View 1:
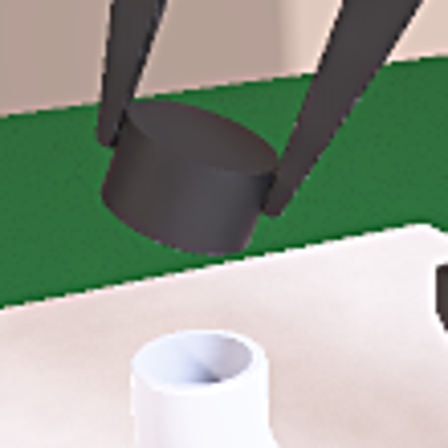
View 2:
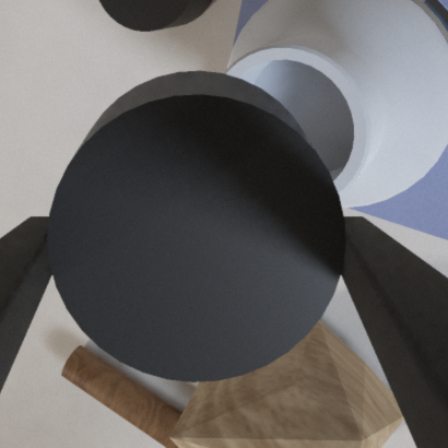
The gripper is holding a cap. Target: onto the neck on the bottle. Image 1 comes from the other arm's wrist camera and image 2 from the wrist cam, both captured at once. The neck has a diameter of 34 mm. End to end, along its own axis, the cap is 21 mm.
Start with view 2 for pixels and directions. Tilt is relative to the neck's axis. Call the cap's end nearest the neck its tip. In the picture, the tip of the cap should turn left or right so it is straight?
right
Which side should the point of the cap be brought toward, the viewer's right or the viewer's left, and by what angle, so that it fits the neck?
The viewer's right, 23°
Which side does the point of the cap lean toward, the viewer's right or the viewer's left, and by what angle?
The viewer's left, 23°
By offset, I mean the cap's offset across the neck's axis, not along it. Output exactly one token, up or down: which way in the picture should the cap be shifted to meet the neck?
up
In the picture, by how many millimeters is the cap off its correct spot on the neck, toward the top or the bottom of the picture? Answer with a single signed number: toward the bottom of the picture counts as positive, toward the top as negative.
+2.4 mm
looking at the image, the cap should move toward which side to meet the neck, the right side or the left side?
the right side
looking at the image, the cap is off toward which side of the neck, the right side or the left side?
the left side
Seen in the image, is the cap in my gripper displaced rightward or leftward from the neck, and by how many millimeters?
Leftward, 2.8 mm
